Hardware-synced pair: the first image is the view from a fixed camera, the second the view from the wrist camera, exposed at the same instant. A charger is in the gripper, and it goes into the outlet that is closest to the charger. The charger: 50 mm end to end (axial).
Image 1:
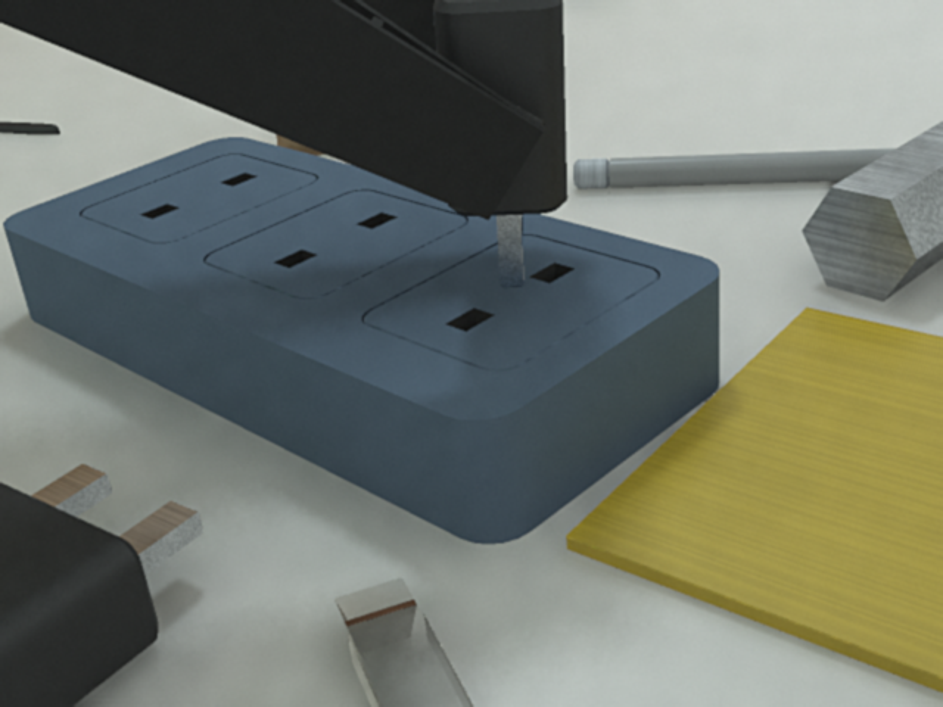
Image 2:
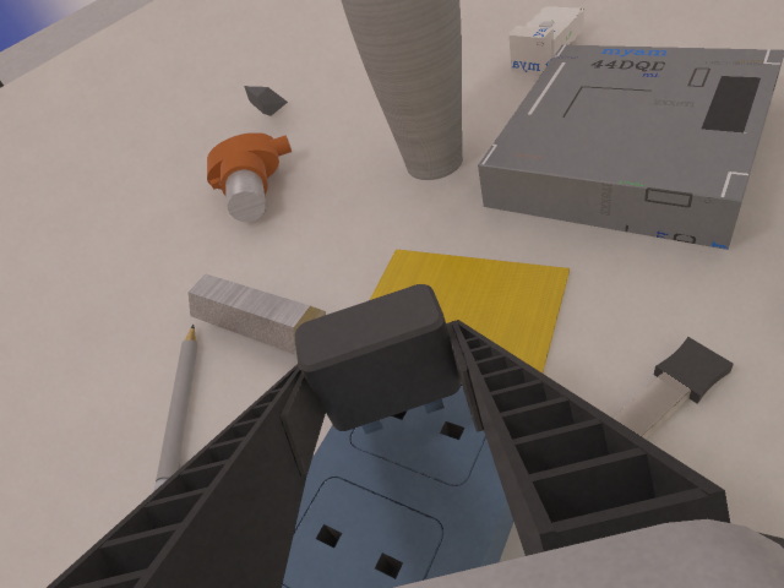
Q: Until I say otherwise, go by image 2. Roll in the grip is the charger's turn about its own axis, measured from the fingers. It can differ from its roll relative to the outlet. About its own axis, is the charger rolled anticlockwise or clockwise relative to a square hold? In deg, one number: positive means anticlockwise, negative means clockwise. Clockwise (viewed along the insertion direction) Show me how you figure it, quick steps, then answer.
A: Across its leading end, its midline runs from [365, 430] to [443, 404]
Square in the fingers, that would run from [364, 427] to [444, 407]
So it's rolled about 5° anticlockwise
So: 5
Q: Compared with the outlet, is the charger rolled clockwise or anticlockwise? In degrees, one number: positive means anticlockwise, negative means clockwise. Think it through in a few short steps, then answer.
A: Across its leading end, its midline runs from [365, 430] to [443, 404]
Matched to the outlet, that would run from [369, 405] to [441, 429]
So it's rolled about 41° anticlockwise
So: 41
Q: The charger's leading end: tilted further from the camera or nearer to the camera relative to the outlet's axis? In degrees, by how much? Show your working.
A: If it were straight, the charger would be seen about 32° from end-on
It's seen about 34° from end-on
Its back end leans 34 - 32 = 2° further from the camera, so its leading end points nearer to the camera
So: 2° nearer
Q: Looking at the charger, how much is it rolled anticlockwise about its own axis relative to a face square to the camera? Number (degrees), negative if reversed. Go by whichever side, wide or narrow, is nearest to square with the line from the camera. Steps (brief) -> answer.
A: Across its leading end, its midline runs from [365, 430] to [443, 404]
Square to the camera, that would run from [366, 433] to [442, 401]
So it's rolled about 5° clockwise
So: -5
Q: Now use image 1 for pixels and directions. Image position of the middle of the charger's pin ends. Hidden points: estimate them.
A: [512, 254]
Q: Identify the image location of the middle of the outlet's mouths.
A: [512, 295]
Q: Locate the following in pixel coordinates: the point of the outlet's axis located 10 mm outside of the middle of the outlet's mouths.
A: [507, 244]
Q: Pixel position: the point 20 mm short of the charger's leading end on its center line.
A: [507, 148]
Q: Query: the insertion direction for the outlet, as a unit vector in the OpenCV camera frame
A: [0.10, 0.87, 0.48]
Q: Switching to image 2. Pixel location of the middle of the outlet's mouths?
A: [423, 420]
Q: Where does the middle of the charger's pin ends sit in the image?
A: [404, 417]
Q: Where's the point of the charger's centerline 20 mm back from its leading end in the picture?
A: [390, 383]
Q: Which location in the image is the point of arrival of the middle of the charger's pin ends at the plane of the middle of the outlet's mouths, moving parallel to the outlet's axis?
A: [407, 425]
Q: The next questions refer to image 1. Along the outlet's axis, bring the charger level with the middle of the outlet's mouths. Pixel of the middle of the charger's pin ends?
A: [514, 280]
